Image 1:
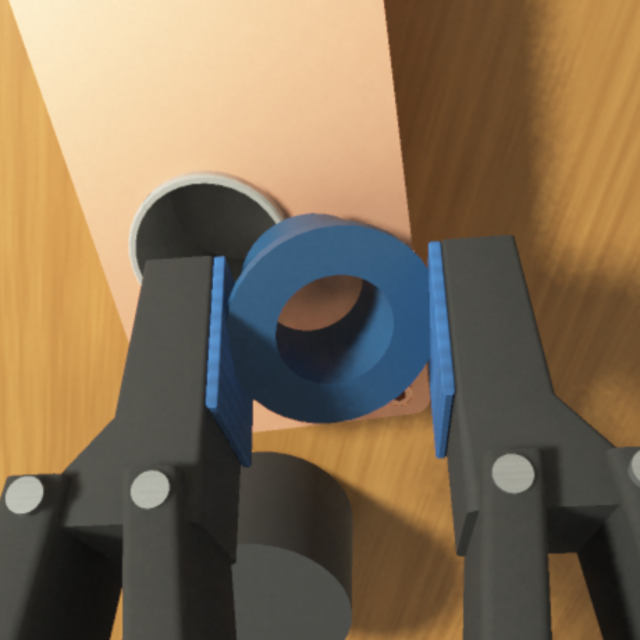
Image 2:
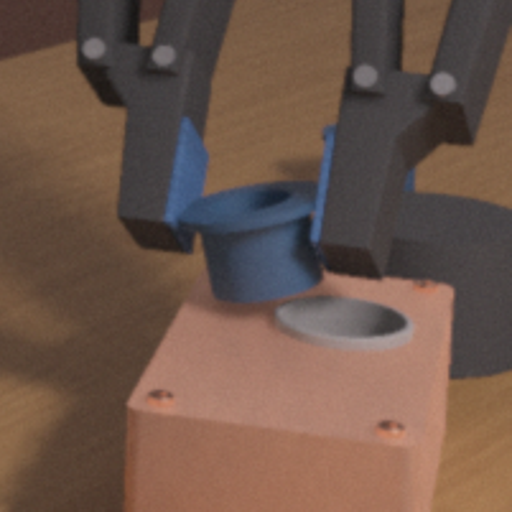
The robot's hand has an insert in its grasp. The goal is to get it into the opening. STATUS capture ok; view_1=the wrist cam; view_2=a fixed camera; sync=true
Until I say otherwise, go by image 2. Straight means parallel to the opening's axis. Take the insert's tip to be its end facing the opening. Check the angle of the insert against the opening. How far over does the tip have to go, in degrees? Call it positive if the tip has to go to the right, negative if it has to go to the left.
-14°
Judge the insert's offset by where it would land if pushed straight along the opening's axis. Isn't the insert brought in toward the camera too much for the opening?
No
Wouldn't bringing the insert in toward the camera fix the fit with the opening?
Yes
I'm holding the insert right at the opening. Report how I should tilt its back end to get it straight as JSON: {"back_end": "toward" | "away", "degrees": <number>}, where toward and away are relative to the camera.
{"back_end": "toward", "degrees": 2}
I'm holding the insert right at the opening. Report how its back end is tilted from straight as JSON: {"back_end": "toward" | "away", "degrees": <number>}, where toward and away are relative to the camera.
{"back_end": "away", "degrees": 2}
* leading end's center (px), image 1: (311, 282)
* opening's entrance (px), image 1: (211, 257)
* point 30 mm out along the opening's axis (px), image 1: (173, 350)
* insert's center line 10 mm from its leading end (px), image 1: (324, 308)
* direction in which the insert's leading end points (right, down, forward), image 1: [-0.20, -0.49, 0.85]
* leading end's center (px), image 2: (268, 285)
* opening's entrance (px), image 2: (343, 316)
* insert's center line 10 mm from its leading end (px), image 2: (258, 238)
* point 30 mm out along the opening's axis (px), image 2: (351, 171)
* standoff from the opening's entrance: 2.9 mm
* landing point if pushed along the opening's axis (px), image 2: (267, 299)
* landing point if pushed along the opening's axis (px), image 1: (312, 274)
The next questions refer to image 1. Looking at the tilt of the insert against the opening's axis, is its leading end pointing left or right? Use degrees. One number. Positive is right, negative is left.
-13
